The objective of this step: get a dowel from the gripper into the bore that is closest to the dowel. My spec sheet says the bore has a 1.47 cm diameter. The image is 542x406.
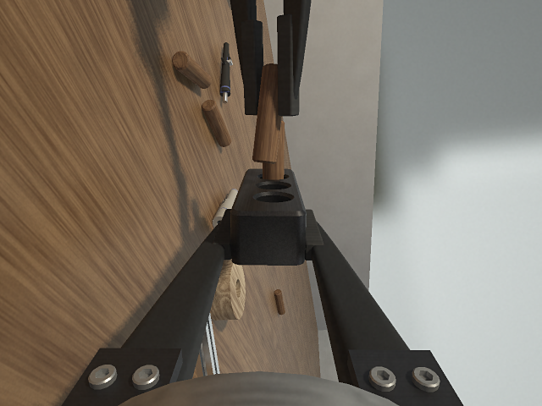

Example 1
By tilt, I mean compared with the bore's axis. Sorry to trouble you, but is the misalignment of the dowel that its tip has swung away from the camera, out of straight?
No
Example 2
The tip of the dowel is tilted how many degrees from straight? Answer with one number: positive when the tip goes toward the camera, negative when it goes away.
+10°
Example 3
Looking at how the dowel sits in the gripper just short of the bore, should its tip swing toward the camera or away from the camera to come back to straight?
Its tip should swing 10° away from the camera.
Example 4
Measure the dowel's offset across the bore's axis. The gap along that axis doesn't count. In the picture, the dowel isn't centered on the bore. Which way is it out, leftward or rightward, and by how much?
Leftward, 4.5 mm
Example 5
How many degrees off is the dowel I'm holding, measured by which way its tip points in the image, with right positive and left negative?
-7°
